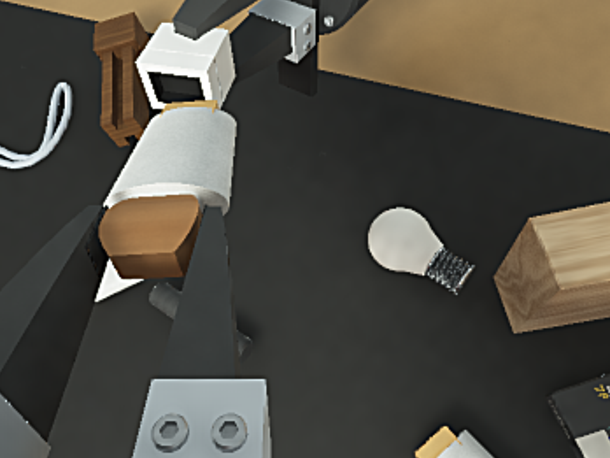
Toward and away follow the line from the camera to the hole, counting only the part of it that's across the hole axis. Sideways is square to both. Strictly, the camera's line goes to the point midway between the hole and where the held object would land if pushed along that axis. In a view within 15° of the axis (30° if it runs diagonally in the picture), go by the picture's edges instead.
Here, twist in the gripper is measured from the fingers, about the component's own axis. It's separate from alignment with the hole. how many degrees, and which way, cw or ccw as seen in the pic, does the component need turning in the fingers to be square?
5° cw
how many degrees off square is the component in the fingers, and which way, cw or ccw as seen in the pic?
5° ccw
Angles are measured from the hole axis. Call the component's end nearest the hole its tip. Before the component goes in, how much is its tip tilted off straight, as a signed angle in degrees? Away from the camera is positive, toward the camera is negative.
+18°
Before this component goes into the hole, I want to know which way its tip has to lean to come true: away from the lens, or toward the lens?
Toward the lens
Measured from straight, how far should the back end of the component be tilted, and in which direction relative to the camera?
18°, away from the camera
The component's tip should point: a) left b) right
b
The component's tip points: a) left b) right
a
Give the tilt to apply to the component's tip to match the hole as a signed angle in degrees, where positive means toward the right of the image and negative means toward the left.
+4°
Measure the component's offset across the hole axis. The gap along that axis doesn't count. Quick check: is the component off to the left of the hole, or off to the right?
It's off to the right.
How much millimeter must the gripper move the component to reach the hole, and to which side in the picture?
9.0 mm to the left
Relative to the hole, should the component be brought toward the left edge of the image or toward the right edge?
It should be brought toward the left edge.
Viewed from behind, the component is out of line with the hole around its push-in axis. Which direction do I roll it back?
Clockwise
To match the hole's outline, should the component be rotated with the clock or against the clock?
with
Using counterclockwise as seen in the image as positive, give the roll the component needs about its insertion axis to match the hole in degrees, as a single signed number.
-5
